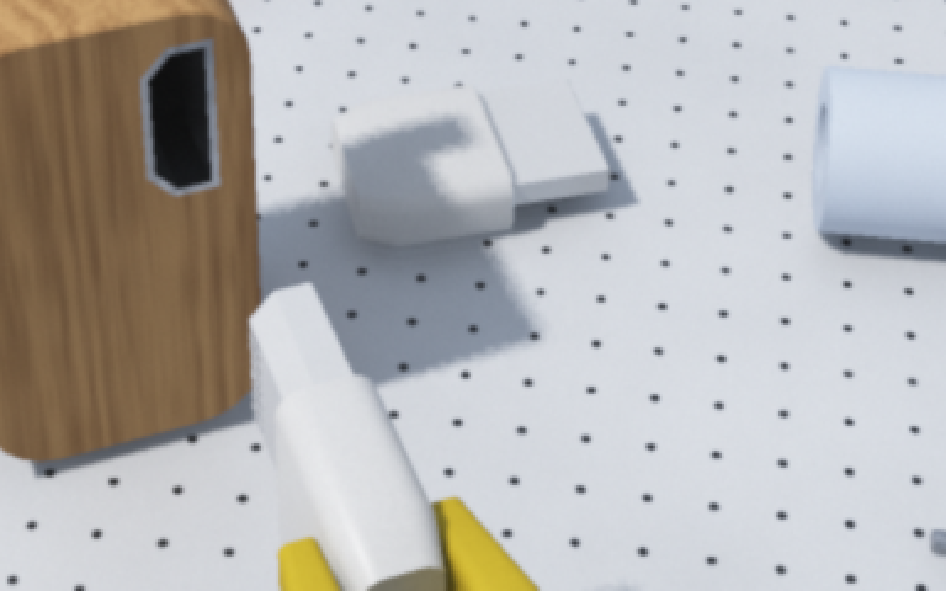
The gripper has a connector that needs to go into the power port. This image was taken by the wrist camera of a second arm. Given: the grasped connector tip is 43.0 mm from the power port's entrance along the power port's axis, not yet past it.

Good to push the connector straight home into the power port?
Yes. It's lined up and straight, so slide it straight in.
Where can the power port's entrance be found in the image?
(180, 121)
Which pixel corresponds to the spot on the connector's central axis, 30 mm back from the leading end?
(368, 564)
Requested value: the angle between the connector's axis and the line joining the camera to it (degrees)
49 degrees
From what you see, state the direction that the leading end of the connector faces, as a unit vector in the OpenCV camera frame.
[-0.32, -0.54, 0.78]
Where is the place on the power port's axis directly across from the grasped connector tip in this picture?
(282, 358)
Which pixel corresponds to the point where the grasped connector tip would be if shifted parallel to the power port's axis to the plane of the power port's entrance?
(179, 121)
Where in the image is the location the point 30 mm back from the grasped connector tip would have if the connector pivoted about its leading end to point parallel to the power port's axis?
(369, 563)
